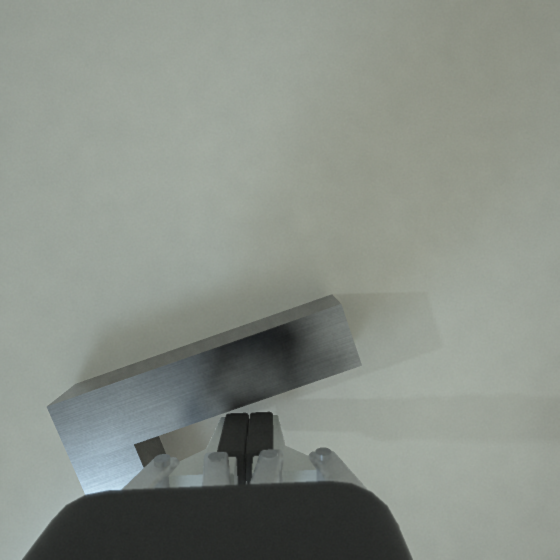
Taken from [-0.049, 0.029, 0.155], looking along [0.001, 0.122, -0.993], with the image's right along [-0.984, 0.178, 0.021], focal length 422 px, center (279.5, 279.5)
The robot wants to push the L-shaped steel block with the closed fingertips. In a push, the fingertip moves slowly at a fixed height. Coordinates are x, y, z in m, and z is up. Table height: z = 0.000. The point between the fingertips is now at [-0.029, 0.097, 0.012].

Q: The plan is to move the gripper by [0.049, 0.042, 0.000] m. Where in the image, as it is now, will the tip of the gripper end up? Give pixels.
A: [140, 557]

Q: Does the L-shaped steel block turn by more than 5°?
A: Yes

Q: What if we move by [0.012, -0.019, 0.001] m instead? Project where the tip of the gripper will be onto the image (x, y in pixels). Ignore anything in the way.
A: [207, 384]
